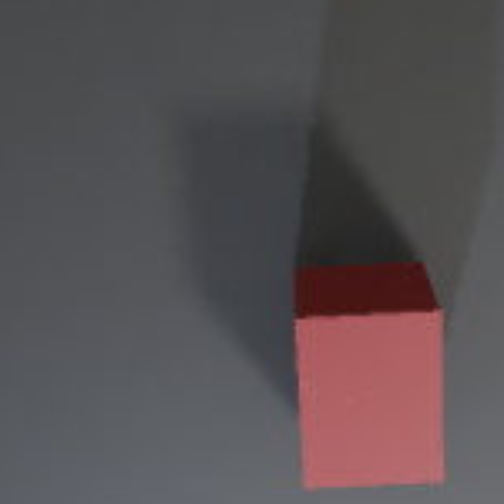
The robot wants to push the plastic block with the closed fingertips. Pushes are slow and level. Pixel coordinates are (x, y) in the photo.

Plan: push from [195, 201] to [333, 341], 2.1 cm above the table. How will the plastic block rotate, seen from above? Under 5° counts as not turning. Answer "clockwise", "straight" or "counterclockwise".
straight
